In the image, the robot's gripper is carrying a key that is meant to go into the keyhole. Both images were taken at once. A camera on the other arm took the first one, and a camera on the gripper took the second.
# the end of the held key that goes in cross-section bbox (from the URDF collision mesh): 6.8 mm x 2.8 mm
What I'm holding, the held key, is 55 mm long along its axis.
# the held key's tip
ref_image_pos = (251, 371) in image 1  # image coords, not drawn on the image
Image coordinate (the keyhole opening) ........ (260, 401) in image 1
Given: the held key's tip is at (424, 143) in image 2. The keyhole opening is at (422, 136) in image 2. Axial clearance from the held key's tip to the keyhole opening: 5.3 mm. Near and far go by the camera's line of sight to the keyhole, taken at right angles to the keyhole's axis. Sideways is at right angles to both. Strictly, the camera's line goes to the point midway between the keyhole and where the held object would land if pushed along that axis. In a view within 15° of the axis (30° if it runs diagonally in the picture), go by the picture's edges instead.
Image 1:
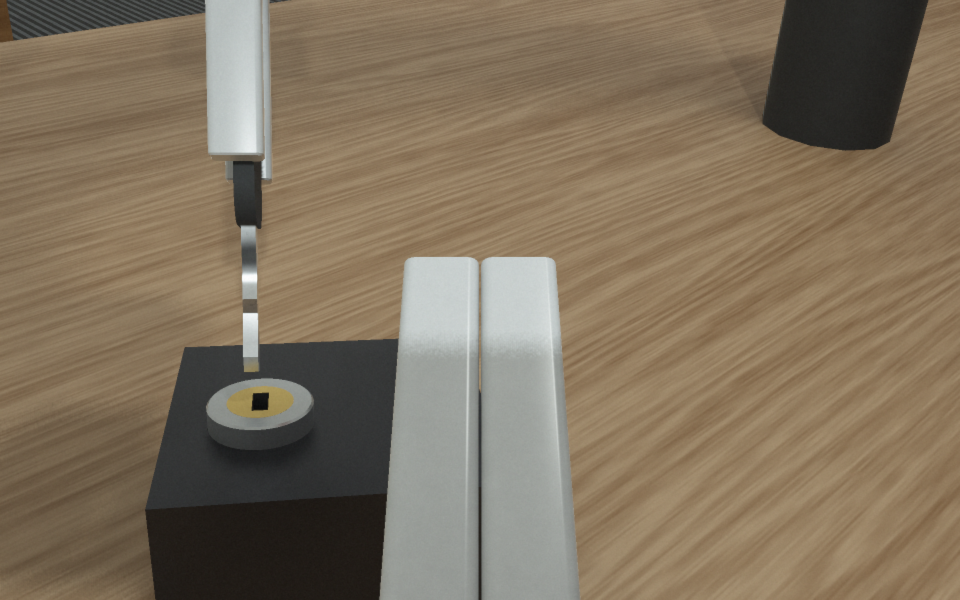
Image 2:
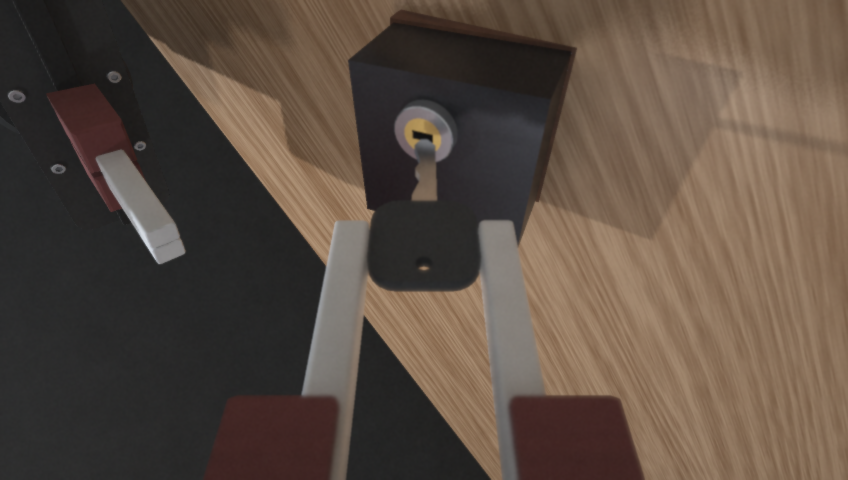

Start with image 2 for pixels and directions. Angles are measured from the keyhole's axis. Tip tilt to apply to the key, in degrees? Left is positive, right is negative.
-20°
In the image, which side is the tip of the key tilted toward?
Left
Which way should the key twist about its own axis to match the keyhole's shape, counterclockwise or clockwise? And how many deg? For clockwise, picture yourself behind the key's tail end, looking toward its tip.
0°
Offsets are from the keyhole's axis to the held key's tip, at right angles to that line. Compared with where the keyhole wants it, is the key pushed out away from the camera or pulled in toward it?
Pulled in
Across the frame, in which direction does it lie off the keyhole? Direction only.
right
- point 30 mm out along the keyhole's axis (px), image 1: (252, 257)
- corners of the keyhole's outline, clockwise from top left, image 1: (252, 393), (269, 392), (268, 410), (251, 411)
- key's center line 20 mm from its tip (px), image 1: (249, 269)
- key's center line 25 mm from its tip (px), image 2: (424, 197)
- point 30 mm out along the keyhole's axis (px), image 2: (380, 192)
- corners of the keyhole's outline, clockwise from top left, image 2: (412, 129), (433, 134), (432, 143), (412, 138)
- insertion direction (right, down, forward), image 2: [0.39, -0.67, 0.63]
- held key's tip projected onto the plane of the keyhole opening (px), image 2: (430, 134)
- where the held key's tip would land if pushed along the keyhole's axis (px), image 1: (253, 395)
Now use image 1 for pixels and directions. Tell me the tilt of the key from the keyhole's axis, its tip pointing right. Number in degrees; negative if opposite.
-2
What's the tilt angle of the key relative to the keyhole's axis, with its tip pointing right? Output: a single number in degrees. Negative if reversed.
-2
